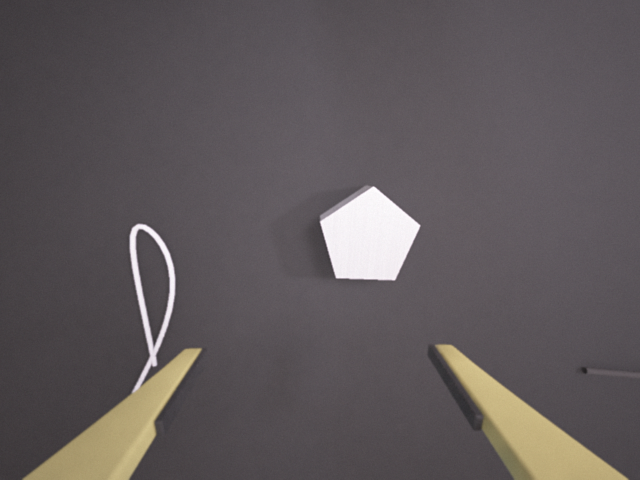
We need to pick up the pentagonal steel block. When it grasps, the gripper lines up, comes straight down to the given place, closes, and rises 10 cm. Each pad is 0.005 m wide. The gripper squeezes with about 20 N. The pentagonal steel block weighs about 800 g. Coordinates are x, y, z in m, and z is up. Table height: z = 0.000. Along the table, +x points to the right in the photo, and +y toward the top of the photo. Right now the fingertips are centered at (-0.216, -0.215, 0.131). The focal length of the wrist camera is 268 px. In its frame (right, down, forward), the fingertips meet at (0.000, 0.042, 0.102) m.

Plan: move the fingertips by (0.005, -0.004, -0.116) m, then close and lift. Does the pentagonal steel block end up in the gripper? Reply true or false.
false

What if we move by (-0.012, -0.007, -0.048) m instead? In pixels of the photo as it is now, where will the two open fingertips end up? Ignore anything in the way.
(222, 308) and (370, 306)

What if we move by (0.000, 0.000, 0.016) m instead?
(189, 385) and (447, 381)
